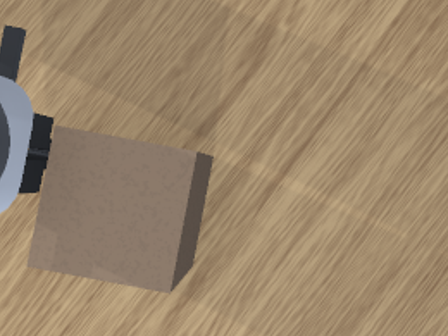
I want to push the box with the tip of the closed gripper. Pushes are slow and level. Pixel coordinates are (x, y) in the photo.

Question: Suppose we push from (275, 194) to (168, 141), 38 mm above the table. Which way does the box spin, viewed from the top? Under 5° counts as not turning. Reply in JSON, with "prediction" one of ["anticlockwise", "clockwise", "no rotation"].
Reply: {"prediction": "anticlockwise"}
